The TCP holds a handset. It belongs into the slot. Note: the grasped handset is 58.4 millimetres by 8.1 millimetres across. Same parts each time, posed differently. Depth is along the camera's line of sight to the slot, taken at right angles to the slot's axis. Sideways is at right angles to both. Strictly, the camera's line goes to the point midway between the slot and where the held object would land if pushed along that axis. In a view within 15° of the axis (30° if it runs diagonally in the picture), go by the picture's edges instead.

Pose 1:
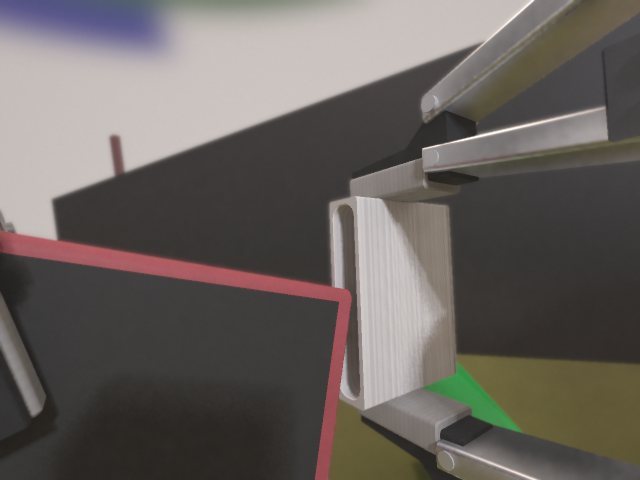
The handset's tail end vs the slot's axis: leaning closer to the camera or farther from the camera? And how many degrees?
farther, 1 degree

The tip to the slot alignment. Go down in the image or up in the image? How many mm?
up, 24.1 mm
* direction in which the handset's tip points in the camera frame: [0.85, 0.21, 0.48]
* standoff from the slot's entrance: 6.3 mm

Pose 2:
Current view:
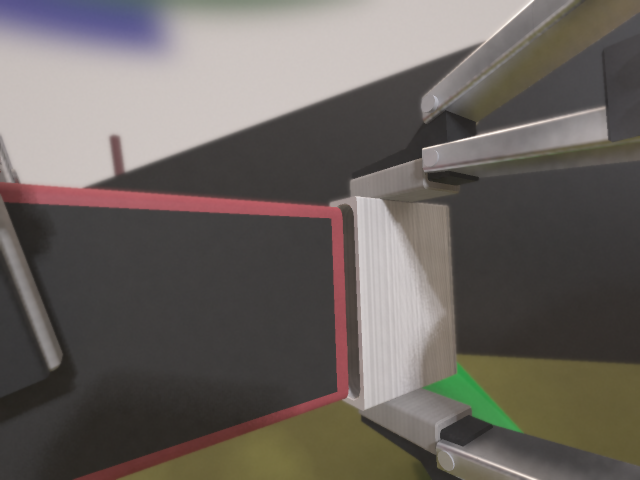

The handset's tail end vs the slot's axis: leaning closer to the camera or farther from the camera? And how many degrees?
0 degrees

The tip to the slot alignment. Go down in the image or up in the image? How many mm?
0.0 mm

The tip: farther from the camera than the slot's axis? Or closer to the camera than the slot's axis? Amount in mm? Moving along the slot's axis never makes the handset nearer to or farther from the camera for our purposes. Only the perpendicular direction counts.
0.0 mm
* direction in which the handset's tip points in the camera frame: [0.82, 0.00, 0.58]
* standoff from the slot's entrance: 2.7 mm

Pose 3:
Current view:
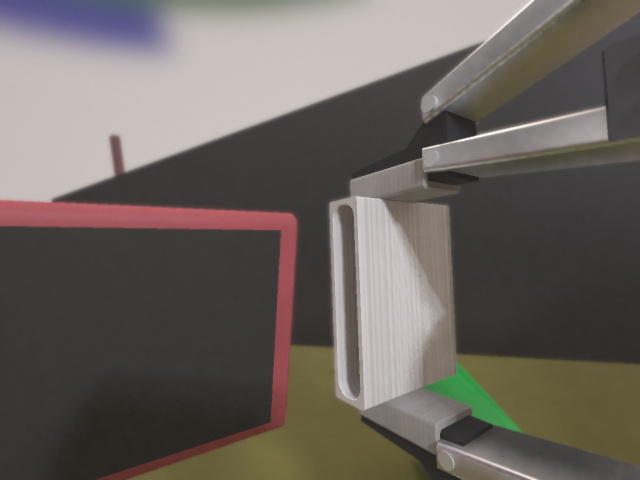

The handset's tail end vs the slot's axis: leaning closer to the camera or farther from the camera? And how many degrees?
farther, 2 degrees

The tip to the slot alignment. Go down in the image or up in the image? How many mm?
up, 3.6 mm

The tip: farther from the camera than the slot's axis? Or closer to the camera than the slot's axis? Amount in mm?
closer, 1.4 mm
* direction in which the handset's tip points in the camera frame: [0.84, 0.00, 0.55]
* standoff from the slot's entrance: 22.8 mm

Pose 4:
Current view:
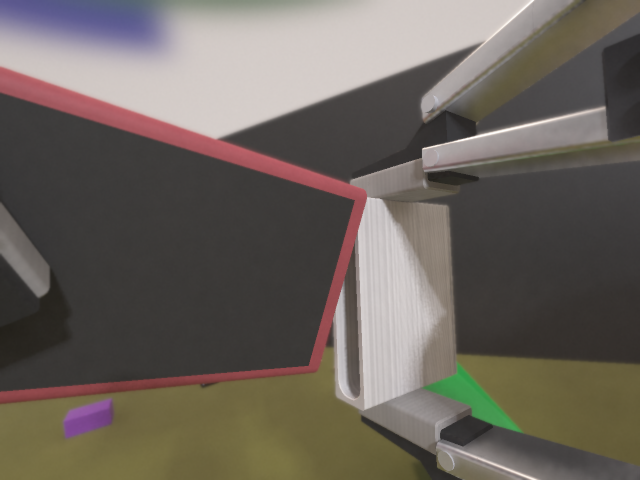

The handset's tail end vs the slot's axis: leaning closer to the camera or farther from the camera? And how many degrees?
closer, 3 degrees

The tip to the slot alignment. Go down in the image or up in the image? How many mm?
down, 5.9 mm

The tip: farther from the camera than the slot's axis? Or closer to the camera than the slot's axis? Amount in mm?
closer, 2.0 mm
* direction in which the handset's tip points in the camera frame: [0.80, 0.15, 0.59]
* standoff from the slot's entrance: 4.5 mm

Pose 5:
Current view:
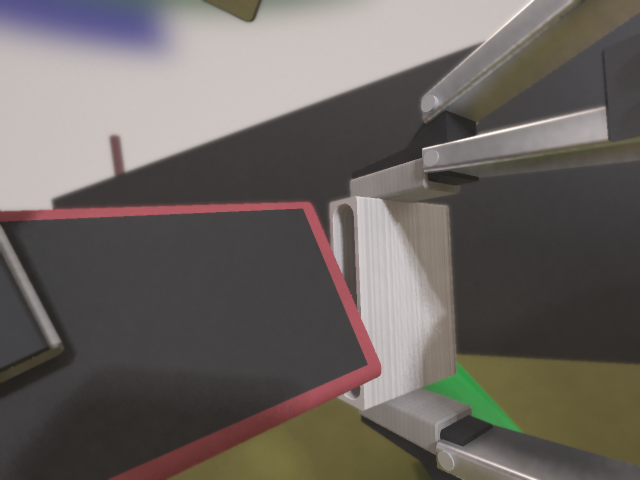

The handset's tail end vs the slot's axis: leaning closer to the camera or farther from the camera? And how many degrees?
0 degrees

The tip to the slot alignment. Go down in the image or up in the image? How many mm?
down, 5.7 mm
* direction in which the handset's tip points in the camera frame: [0.80, -0.09, 0.60]
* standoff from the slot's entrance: 2.8 mm

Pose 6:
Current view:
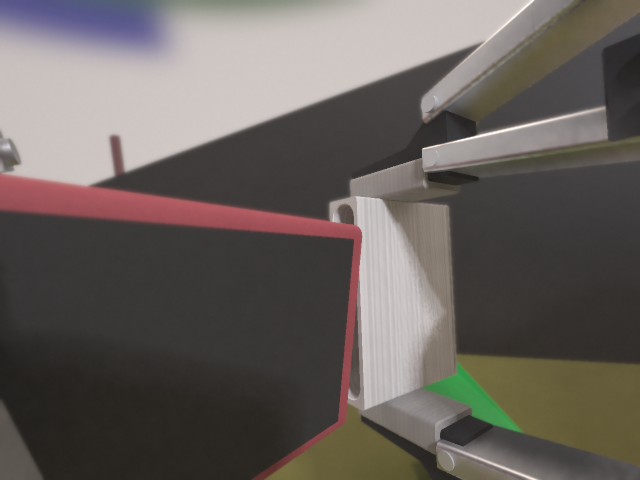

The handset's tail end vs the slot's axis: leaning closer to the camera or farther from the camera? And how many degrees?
closer, 17 degrees

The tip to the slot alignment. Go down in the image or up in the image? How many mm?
up, 7.0 mm

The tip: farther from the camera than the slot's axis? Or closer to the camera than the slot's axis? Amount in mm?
closer, 3.8 mm
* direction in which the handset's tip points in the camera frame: [0.62, 0.04, 0.79]
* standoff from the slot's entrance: 5.2 mm

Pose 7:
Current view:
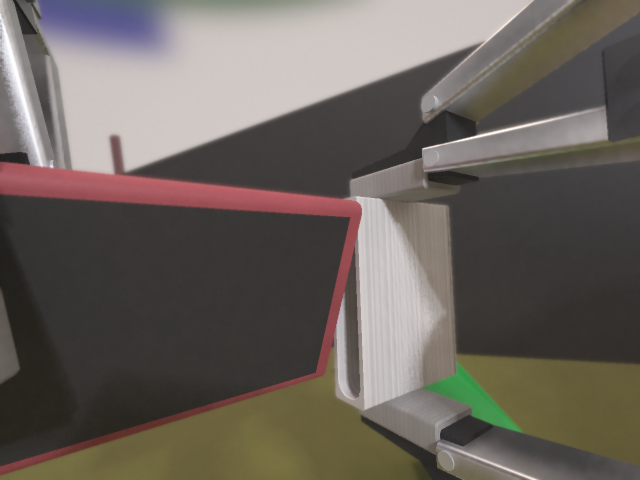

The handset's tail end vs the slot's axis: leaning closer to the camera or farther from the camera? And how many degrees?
closer, 2 degrees

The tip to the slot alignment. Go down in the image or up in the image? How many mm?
down, 2.7 mm

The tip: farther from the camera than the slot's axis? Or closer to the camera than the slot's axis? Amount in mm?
farther, 0.6 mm
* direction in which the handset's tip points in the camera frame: [0.79, 0.01, 0.61]
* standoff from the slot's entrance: 2.8 mm

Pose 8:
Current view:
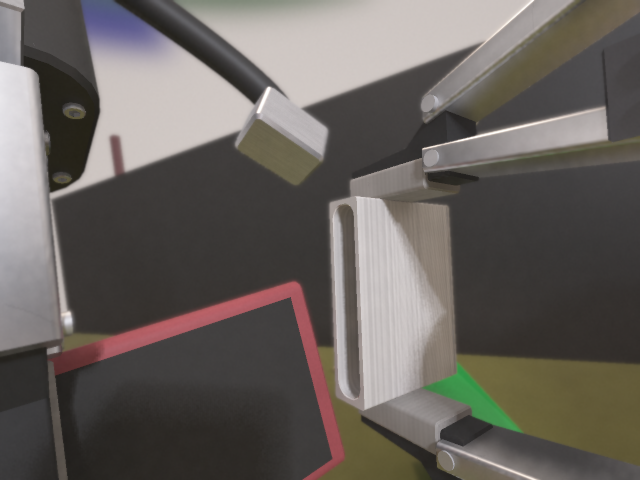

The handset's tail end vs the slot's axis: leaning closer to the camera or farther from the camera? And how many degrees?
farther, 6 degrees

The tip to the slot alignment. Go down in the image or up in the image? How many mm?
up, 18.9 mm

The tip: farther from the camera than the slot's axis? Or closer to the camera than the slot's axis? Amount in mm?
farther, 14.2 mm
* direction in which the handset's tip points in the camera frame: [0.82, -0.20, 0.54]
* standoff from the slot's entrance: 5.6 mm
